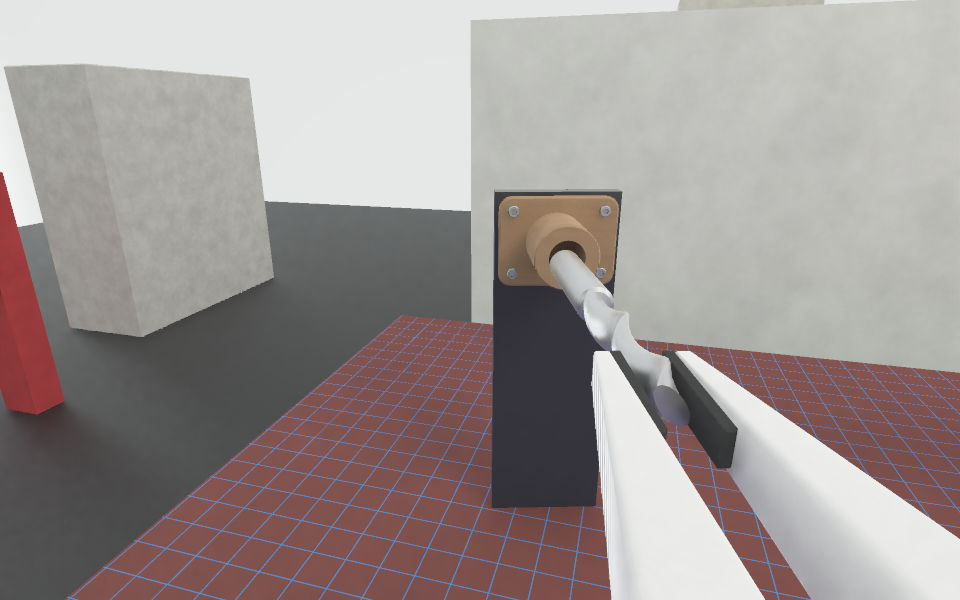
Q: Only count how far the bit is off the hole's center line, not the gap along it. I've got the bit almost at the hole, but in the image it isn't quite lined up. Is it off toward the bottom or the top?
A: top
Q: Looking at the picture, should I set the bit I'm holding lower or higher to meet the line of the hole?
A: lower
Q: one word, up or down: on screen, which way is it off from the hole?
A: up
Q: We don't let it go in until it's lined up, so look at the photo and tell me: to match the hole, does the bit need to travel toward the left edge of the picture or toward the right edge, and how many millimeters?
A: Toward the right edge, 3 mm
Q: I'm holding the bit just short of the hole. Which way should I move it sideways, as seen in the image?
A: Right.
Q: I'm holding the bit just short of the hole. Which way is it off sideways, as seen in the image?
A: Left.
